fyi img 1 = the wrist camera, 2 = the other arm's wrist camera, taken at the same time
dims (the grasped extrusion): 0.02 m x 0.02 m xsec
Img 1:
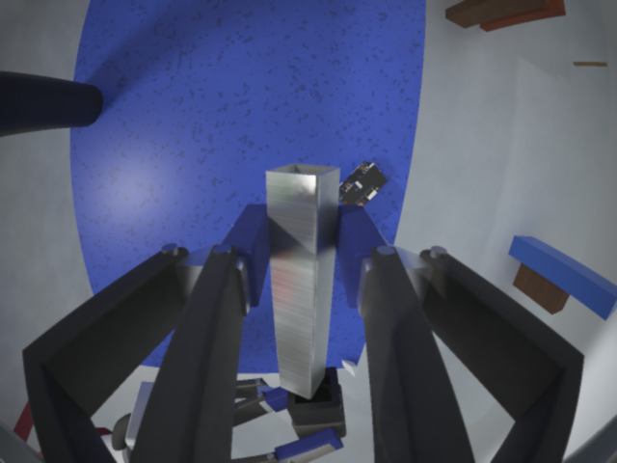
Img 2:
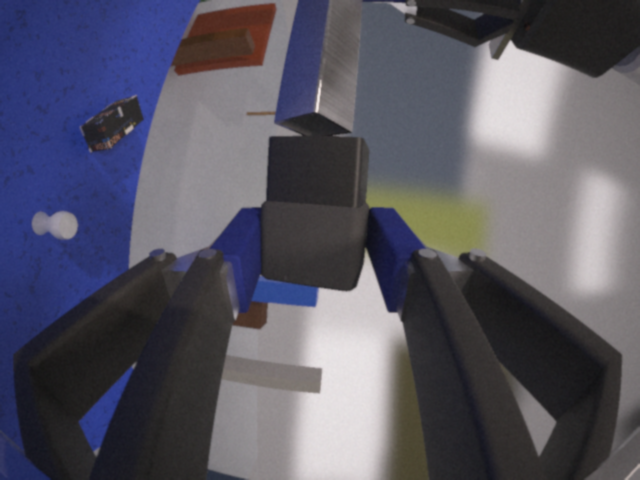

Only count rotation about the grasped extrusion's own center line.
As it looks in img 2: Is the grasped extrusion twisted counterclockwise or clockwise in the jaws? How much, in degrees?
27° counterclockwise

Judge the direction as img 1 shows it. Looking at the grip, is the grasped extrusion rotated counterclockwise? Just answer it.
No

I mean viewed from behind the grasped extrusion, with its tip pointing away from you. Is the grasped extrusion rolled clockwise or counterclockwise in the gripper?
Clockwise
